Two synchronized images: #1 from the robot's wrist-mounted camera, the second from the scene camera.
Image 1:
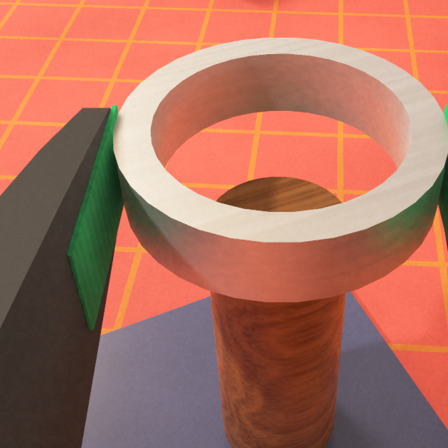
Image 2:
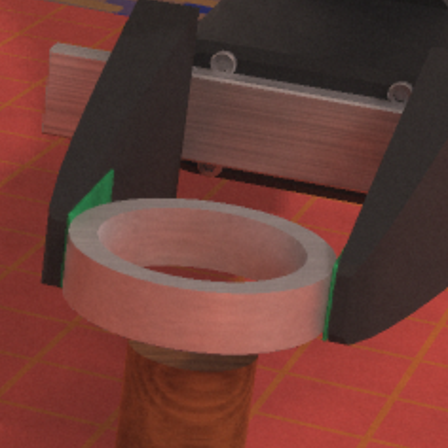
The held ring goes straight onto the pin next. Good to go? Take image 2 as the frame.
Yes. It's lined up and straight, so push it straight on.
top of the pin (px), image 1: (277, 224)
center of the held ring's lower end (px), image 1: (280, 181)
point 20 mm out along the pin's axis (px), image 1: (277, 110)
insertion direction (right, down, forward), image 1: [0.00, 0.75, 0.66]
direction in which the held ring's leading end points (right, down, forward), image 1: [0.00, 0.75, 0.66]
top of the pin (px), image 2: (193, 345)
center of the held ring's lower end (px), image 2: (194, 303)
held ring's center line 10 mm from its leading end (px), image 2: (202, 244)
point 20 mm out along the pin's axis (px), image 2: (208, 228)
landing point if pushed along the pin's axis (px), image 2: (189, 346)
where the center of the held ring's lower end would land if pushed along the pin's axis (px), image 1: (280, 220)
